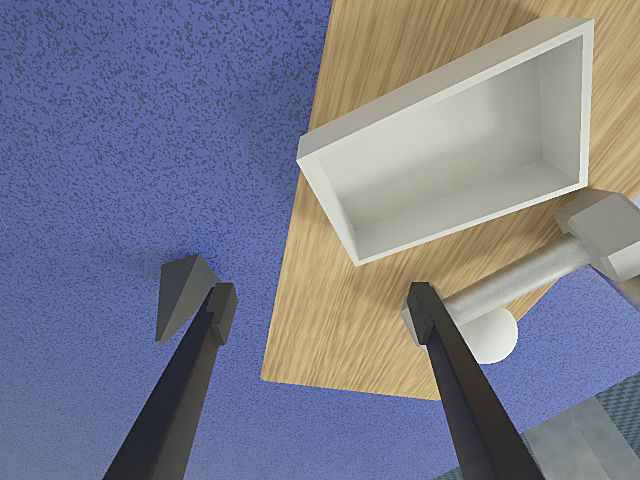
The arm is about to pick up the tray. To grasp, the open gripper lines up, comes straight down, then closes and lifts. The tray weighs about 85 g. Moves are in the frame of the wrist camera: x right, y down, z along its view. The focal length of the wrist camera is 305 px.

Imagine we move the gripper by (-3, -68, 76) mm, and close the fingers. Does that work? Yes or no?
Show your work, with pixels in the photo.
Open fingertips: (264, 160) and (367, 160)
Their height above the table: 12 mm
Way in: clear.
The fingers overlap it by 25 mm from their tips.
Width at the pads: 8 mm
Once gripped, the pads press on it head-on.
Weight: about 85 g
Center of mass: (432, 156), 73 mm horizontally from the middle of where it's gripped
The pads can hold that.
Answer: Yes

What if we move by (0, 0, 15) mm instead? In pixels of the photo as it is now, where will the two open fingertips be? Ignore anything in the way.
(246, 286) and (397, 285)

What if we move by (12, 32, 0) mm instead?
(269, 378) and (441, 378)

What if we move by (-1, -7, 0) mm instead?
(233, 272) and (405, 271)

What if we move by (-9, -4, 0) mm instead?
(210, 280) and (382, 280)

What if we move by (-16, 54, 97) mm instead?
(252, 345) and (344, 345)

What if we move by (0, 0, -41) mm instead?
(187, 322) and (459, 321)

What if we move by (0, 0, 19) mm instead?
(248, 284) and (395, 284)
